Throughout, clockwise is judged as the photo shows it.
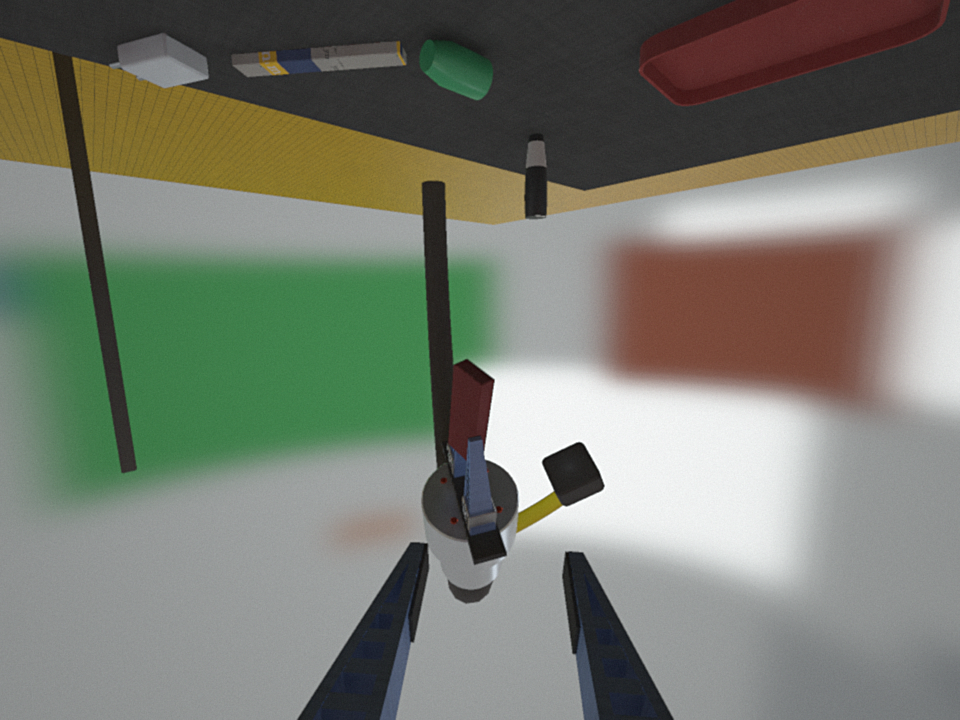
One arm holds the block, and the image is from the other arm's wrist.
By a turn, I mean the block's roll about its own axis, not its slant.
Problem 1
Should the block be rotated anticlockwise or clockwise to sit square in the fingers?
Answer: clockwise
